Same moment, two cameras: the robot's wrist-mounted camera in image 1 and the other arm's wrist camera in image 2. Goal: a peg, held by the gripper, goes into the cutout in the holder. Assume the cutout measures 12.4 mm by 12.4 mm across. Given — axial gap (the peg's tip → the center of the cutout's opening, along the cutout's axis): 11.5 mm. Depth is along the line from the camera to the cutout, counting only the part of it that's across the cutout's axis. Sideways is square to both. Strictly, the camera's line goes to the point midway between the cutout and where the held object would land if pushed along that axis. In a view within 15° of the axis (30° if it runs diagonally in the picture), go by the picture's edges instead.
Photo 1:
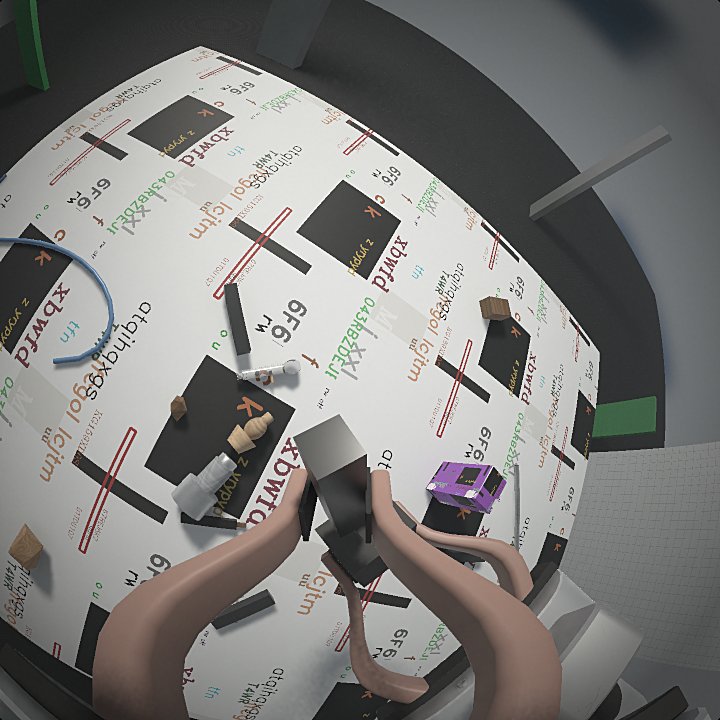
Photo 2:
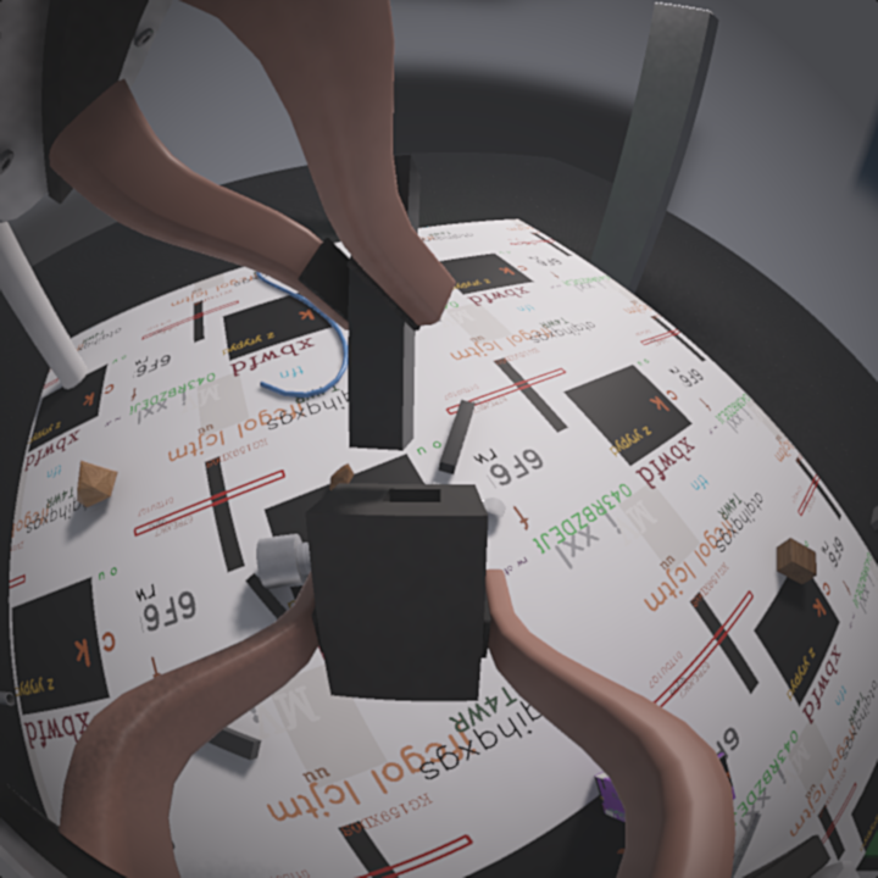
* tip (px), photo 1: [346, 518]
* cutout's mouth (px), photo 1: [366, 521]
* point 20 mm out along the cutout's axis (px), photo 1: [361, 505]
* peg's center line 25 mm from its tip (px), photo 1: [341, 500]
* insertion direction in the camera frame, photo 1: [0.11, 0.73, 0.67]
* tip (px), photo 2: [382, 443]
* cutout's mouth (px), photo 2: [413, 495]
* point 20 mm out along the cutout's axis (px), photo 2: [412, 405]
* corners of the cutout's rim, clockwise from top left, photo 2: [389, 488], [440, 488], [441, 502], [382, 501]
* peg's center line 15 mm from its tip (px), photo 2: [382, 377]
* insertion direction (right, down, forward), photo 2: [0.00, 0.99, 0.10]
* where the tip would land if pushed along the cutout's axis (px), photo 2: [384, 492]
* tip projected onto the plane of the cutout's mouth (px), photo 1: [350, 526]
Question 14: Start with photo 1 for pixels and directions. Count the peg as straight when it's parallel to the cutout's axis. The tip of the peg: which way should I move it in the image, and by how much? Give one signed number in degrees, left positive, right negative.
-3°
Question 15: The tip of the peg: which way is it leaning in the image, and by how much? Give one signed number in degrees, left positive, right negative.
3°
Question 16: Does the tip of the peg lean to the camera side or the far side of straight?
It leans to the far side, by 6°.
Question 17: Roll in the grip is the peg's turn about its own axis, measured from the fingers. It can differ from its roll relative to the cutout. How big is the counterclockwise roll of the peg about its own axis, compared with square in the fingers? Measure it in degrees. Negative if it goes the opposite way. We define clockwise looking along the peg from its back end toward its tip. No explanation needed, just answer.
32
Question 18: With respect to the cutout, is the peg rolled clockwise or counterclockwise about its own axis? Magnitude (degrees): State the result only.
7 degrees clockwise
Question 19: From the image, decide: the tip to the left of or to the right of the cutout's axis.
left
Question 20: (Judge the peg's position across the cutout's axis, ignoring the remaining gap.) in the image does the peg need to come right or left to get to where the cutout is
right
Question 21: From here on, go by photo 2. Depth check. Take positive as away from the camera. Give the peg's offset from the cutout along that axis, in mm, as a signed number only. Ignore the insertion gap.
+3
